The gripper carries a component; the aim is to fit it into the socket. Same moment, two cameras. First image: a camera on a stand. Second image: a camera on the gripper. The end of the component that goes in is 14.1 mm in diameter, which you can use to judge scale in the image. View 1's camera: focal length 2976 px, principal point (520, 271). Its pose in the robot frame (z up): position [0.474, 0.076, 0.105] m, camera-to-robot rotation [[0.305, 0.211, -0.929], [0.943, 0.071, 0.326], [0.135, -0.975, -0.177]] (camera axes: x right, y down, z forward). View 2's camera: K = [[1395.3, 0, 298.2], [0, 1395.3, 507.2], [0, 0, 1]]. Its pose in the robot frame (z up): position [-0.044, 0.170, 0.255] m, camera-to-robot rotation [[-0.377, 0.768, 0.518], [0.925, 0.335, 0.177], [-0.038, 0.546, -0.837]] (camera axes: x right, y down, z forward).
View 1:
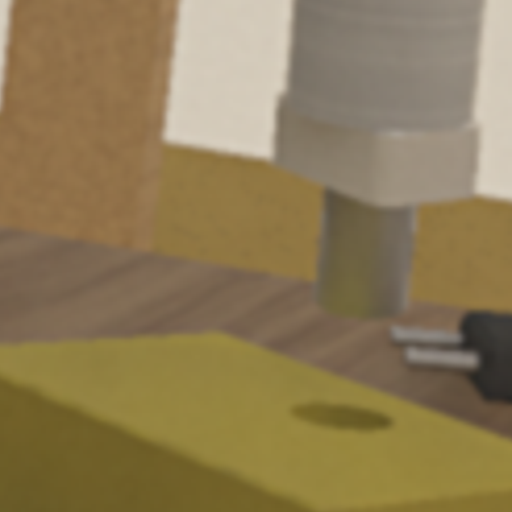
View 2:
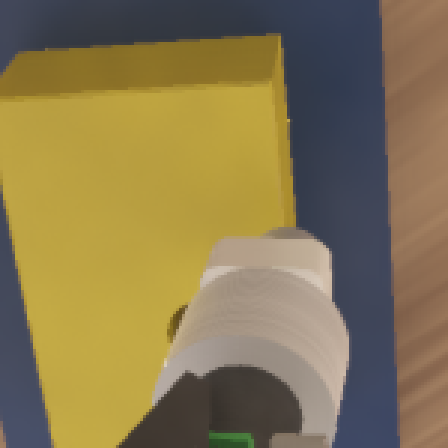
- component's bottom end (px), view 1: (360, 305)
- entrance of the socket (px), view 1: (341, 416)
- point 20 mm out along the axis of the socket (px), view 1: (359, 280)
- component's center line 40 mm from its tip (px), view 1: (385, 47)
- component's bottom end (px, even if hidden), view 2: (289, 260)
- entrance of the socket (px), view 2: (205, 334)
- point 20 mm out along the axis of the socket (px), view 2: (195, 382)
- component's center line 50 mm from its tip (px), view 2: (246, 407)
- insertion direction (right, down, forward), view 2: [0.04, -0.55, 0.84]
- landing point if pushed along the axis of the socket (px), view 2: (291, 237)
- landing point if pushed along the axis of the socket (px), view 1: (351, 376)
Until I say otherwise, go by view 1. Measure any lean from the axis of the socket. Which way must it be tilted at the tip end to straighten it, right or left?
left
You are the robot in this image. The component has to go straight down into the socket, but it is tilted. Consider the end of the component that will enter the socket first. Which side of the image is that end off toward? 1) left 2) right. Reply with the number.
2
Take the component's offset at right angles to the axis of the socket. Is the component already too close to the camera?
No
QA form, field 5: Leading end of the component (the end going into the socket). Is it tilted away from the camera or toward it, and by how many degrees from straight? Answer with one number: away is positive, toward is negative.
5.8°
